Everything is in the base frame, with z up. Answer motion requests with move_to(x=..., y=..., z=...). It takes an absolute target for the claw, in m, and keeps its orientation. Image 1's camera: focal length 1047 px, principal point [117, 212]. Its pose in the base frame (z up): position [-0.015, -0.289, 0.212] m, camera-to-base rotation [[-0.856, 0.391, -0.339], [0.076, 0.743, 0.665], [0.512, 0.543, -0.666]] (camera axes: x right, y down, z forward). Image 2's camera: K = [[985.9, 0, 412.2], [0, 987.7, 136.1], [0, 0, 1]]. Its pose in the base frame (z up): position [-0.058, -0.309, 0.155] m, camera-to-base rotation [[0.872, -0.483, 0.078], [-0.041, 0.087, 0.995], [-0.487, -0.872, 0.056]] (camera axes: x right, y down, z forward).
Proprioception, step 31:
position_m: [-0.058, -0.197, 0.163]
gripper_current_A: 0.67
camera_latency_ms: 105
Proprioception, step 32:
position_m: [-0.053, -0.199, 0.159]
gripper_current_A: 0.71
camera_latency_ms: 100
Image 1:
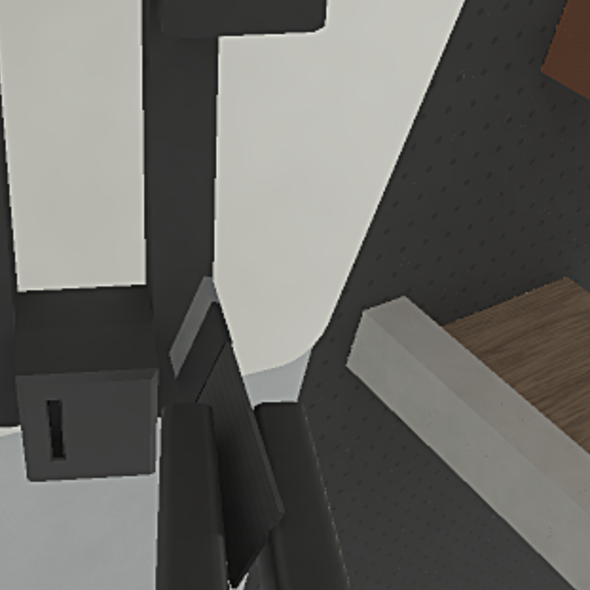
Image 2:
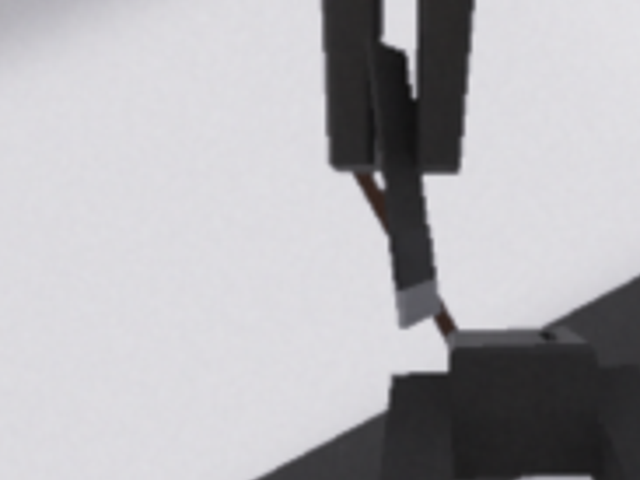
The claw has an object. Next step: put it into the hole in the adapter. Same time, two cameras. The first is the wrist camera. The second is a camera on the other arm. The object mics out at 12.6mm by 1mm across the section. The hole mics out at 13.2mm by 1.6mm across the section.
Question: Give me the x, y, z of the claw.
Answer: [-0.053, -0.199, 0.159]
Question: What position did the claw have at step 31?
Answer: [-0.058, -0.197, 0.163]
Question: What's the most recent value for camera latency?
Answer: 100 ms
